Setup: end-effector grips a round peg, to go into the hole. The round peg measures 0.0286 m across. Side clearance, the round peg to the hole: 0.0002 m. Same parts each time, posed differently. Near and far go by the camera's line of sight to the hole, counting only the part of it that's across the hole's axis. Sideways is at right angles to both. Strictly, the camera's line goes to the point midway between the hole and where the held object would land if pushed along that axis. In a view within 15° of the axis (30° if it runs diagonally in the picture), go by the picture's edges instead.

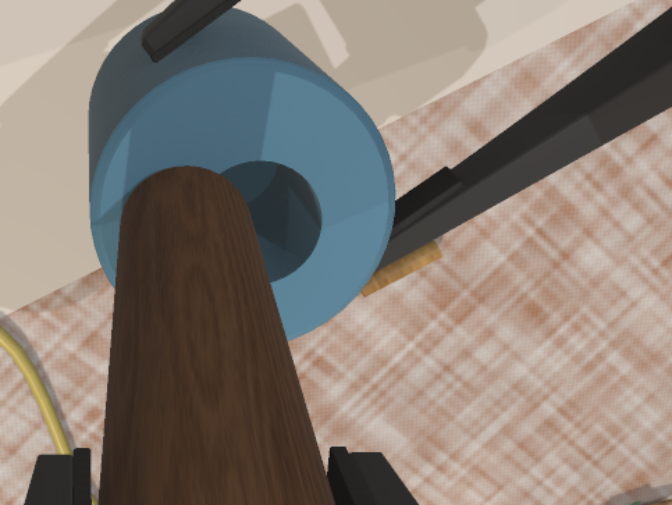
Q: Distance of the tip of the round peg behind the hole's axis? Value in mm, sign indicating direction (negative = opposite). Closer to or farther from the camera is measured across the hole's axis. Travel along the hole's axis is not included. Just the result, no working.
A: -5.8

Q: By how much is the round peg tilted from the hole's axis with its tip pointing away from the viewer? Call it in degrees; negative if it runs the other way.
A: 1.3

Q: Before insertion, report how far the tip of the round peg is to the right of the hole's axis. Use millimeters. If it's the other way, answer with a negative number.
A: -14.9

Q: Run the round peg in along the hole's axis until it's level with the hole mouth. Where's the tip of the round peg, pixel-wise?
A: (185, 224)

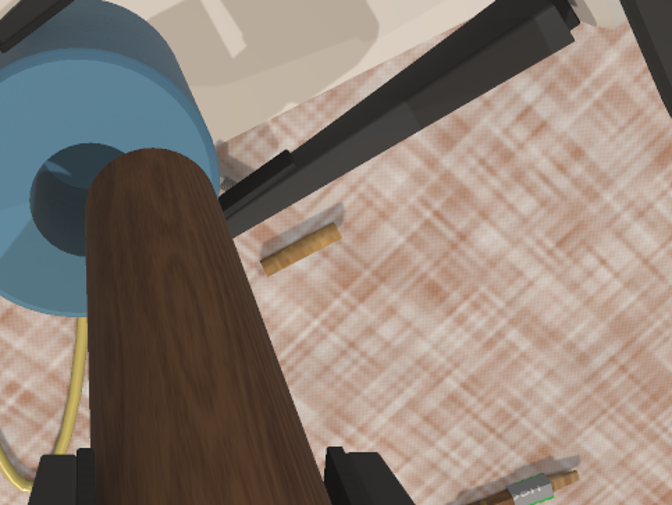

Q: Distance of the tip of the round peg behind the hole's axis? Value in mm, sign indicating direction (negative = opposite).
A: -5.5

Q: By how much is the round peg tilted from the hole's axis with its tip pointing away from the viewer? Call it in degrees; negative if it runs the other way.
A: -1.7

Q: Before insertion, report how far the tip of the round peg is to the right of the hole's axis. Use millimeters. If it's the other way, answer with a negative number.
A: 13.5

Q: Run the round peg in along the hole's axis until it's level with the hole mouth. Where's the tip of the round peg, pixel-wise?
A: (144, 173)

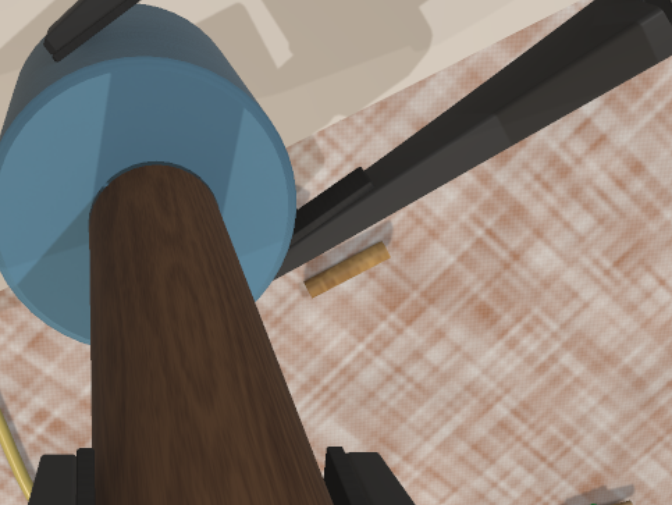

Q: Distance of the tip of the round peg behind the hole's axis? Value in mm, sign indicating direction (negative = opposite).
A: 0.0

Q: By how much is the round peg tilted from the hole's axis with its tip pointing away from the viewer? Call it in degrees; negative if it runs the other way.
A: 0.0

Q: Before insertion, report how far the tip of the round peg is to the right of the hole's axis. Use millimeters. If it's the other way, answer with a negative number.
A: 0.0

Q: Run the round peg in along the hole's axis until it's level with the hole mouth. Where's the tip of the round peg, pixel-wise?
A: (154, 225)

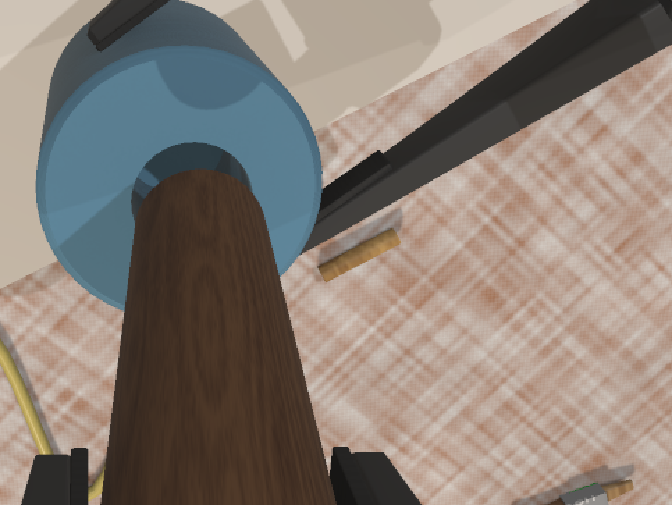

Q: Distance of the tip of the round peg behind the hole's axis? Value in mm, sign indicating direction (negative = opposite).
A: 0.0

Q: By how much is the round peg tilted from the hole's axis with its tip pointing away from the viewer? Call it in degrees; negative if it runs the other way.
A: 2.0

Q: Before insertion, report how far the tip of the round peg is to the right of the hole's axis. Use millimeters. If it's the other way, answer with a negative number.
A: -0.2

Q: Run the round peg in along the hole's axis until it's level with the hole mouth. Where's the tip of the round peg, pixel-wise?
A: (191, 201)

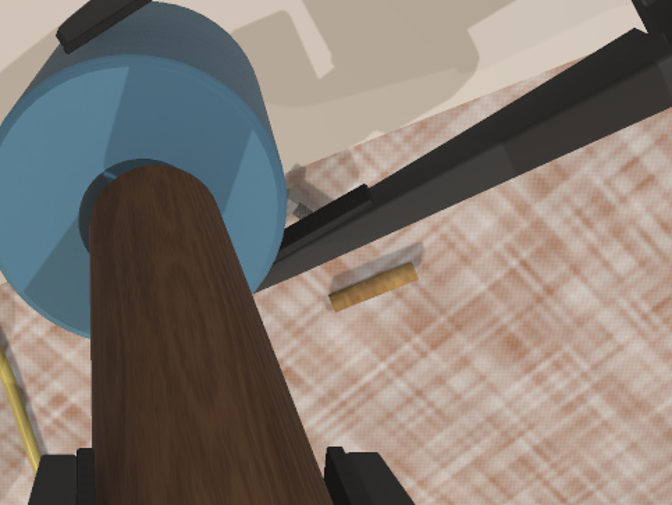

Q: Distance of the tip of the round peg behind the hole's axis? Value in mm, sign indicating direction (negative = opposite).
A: -0.7

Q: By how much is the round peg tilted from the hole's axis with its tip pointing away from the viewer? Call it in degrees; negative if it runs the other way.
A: 0.9

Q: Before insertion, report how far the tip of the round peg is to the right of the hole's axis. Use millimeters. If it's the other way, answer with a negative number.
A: 2.6

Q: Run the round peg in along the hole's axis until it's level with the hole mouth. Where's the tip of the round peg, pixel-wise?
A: (155, 219)

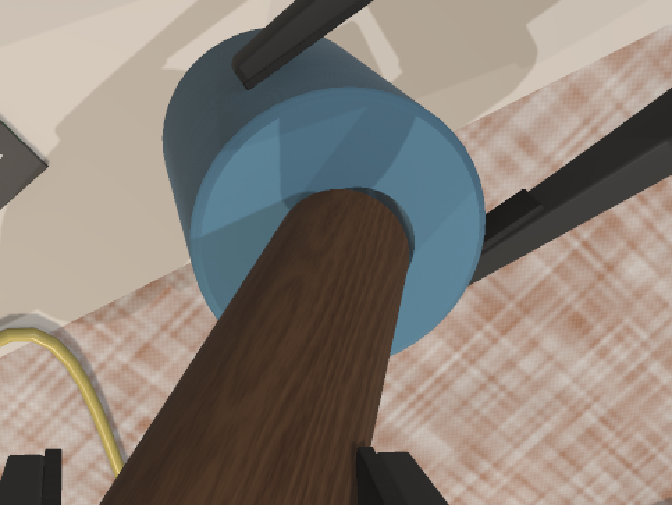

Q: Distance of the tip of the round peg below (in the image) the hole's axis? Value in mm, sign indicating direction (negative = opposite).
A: -3.4

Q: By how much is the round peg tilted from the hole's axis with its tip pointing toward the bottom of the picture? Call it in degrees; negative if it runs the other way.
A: 2.5

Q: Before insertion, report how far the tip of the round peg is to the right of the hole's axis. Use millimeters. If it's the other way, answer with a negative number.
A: -4.8

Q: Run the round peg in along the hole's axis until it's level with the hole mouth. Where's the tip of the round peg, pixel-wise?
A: (332, 234)

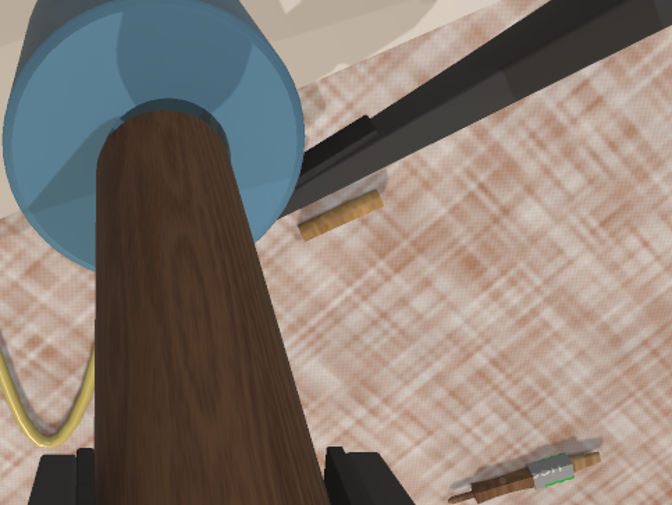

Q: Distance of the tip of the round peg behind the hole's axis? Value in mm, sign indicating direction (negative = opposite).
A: -2.3

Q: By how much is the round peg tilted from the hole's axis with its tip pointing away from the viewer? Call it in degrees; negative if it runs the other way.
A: -3.6

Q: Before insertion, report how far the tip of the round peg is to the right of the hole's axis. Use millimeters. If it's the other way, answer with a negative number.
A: -1.2

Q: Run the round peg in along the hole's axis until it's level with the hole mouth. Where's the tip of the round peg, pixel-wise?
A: (159, 151)

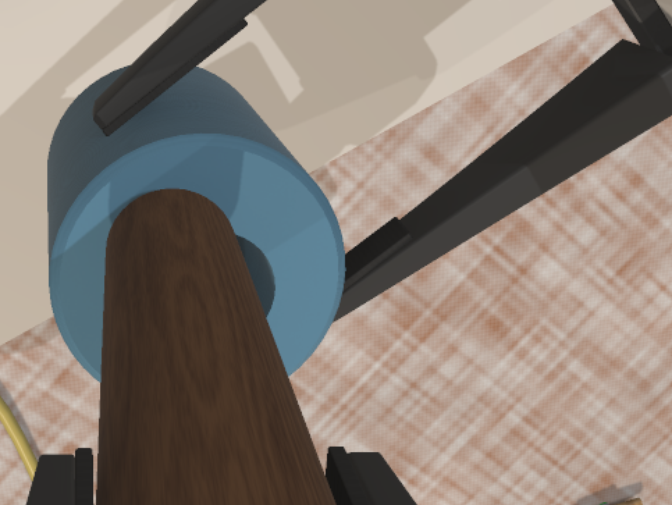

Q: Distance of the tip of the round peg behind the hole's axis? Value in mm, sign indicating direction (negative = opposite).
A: -14.8

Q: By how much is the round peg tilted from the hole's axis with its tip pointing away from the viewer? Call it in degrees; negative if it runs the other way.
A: 4.4

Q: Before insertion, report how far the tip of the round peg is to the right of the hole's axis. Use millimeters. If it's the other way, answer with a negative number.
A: -5.5

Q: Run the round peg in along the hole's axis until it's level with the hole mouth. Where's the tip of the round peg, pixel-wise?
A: (169, 243)
